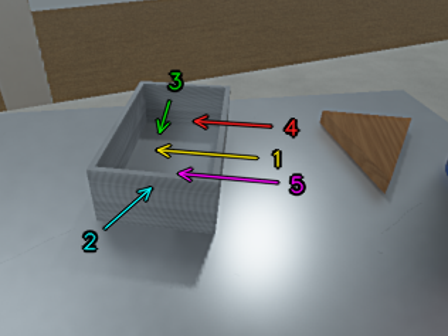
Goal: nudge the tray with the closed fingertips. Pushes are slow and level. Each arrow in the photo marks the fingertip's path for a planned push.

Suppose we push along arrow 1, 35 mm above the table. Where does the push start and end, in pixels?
From [257, 158] to [157, 150]

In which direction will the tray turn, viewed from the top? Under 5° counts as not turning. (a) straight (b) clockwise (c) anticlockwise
b
